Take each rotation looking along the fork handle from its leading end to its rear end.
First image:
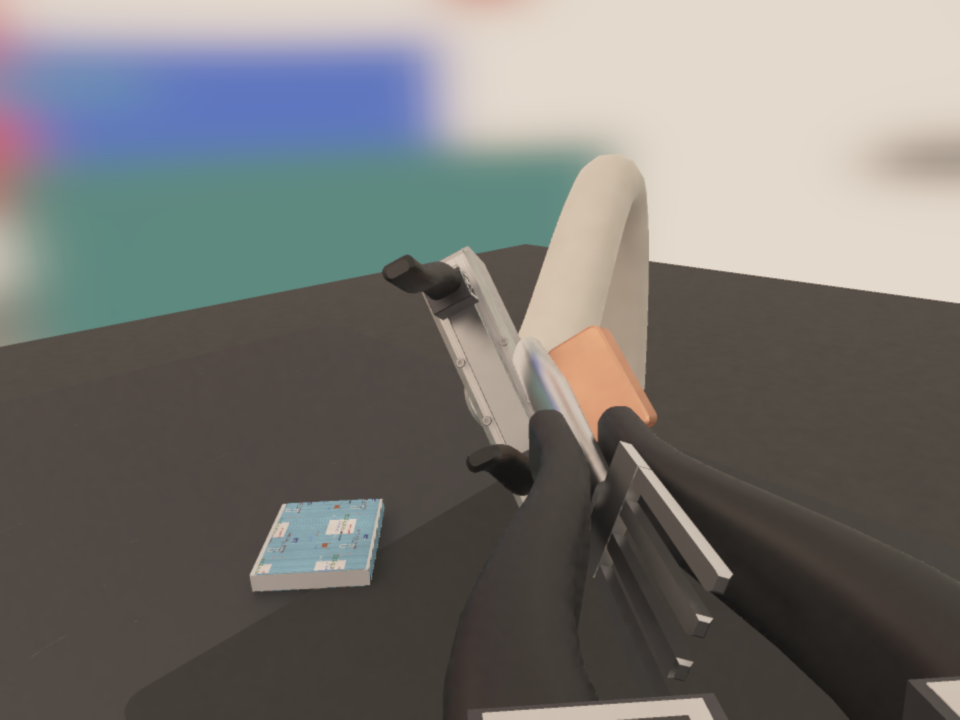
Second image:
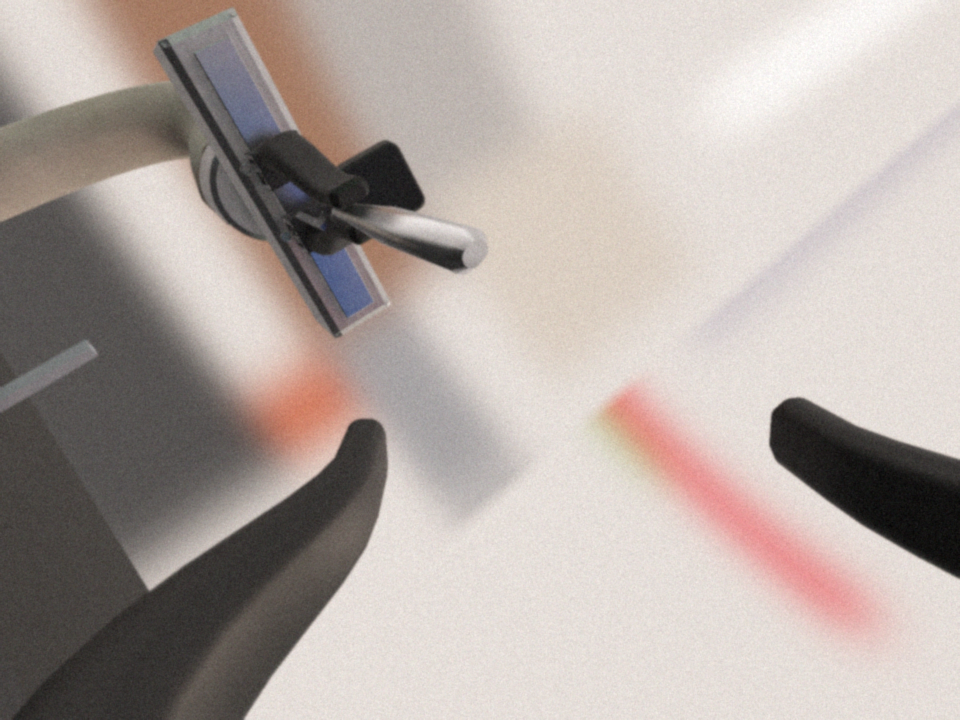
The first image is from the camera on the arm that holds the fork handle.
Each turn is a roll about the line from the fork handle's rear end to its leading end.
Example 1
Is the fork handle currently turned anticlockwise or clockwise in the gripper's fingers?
Anticlockwise
